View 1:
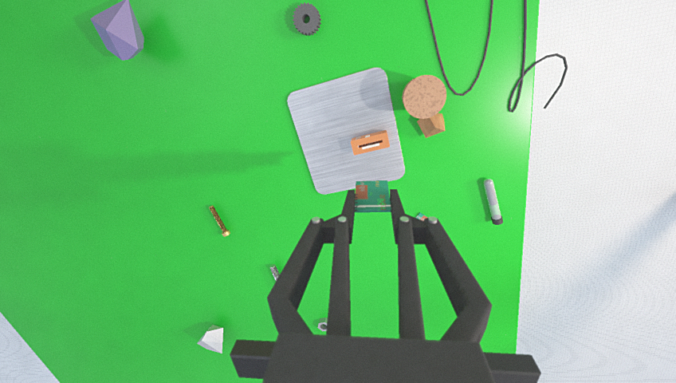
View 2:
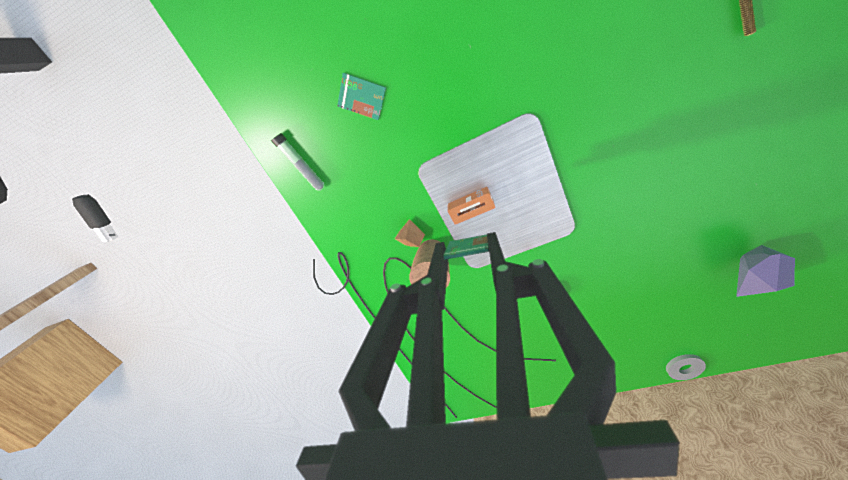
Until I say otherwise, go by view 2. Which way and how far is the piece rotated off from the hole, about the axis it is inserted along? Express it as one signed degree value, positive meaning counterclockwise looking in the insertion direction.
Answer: -12°
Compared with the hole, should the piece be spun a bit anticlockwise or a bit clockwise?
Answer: anticlockwise
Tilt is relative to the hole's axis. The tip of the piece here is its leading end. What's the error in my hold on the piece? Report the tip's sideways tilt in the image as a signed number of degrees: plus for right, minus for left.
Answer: 4°
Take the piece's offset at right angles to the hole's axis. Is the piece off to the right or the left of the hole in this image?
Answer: The left
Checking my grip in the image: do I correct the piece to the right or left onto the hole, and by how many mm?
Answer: Right, 3.6 mm
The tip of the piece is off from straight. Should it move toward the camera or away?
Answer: toward
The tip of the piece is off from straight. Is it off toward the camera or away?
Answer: away
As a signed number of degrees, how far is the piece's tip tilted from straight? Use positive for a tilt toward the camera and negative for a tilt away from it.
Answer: -17°
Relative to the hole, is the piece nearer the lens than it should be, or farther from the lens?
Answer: Nearer
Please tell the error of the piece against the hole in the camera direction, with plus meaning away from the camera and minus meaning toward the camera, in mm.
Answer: -13.1 mm
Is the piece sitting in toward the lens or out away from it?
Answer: in
